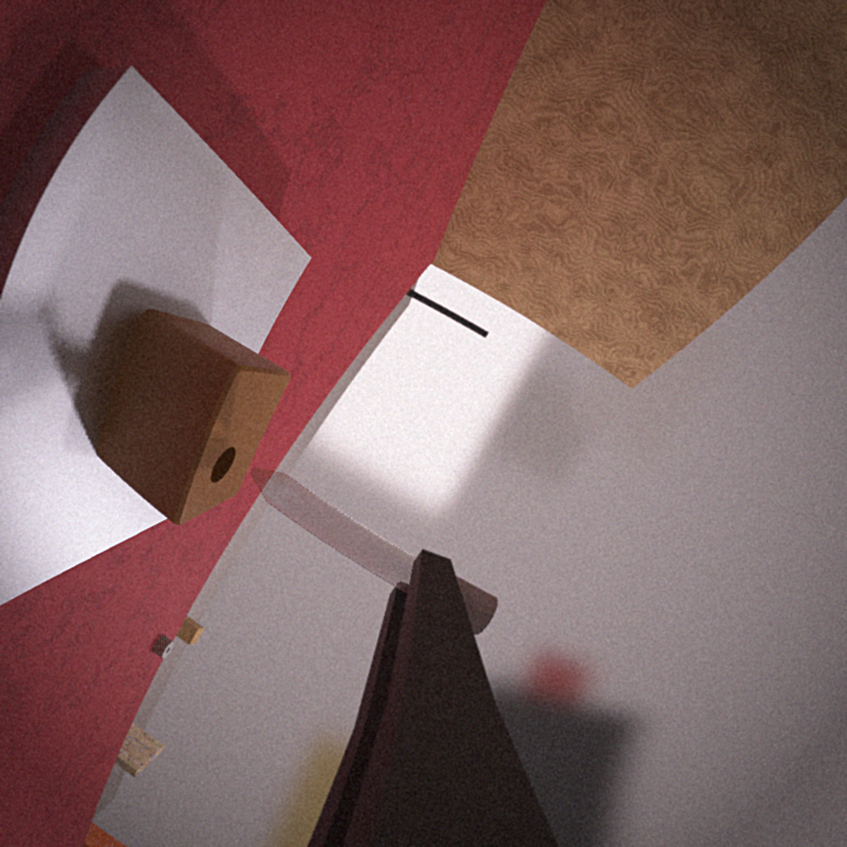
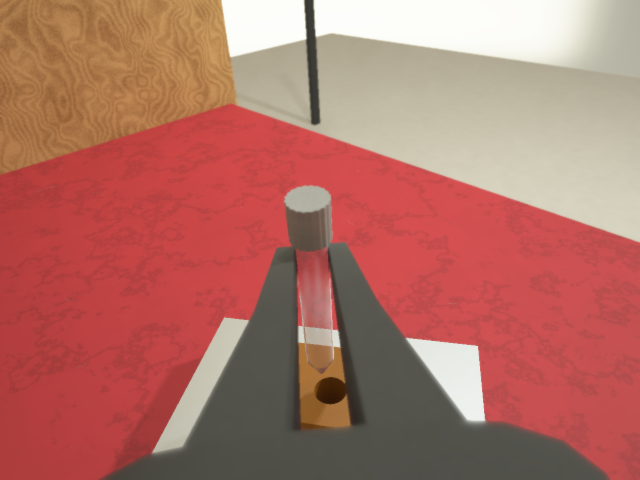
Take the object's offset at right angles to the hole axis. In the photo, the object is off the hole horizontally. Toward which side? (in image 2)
The left side
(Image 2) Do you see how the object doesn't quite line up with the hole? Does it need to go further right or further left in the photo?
It needs to go further right.
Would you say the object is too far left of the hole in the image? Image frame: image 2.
Yes
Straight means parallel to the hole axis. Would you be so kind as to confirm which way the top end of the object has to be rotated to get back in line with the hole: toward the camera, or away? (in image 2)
Away
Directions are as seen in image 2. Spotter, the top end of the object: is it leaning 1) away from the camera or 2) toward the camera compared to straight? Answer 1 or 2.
2
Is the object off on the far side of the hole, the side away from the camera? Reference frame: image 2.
Yes
